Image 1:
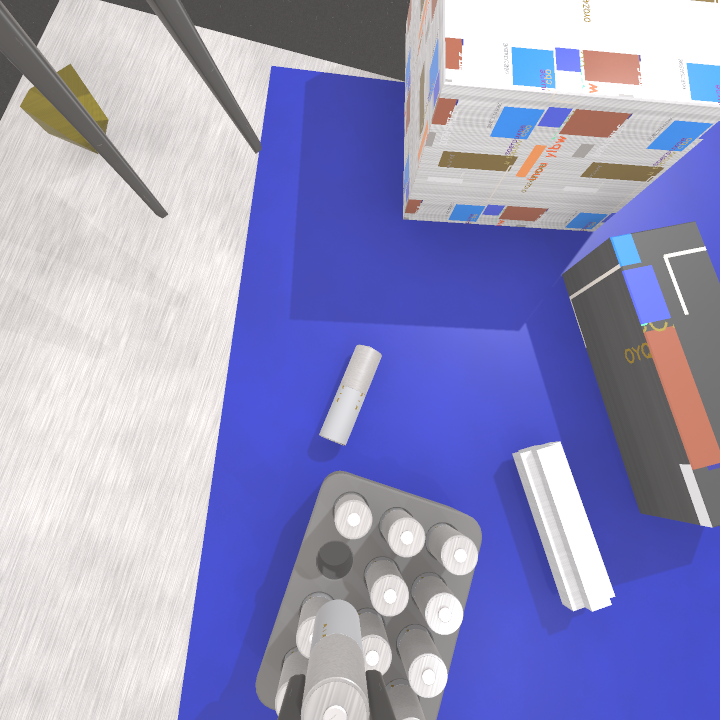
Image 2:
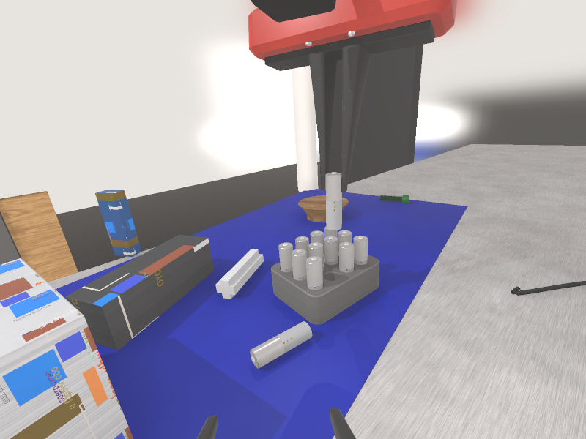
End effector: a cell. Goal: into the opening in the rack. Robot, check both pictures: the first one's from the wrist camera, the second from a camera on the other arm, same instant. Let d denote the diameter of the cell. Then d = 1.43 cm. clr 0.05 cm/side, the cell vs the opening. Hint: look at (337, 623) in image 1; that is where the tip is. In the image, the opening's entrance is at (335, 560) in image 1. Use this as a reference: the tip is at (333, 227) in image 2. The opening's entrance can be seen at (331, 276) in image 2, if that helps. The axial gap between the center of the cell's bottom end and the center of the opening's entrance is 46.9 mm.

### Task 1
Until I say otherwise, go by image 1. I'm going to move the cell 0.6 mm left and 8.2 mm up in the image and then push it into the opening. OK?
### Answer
Yes. It's already straight, so go ahead.
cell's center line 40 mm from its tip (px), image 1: (335, 690)
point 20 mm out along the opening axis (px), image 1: (335, 573)
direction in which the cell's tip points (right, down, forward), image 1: [-0.05, 0.20, 0.98]
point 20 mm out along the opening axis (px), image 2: (331, 257)
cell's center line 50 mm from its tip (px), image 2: (333, 173)
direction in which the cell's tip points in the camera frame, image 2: [0.05, 0.94, 0.35]
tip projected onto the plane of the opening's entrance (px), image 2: (334, 272)
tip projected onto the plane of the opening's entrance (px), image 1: (336, 581)

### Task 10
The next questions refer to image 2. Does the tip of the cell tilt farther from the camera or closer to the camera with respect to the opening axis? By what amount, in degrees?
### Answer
0°
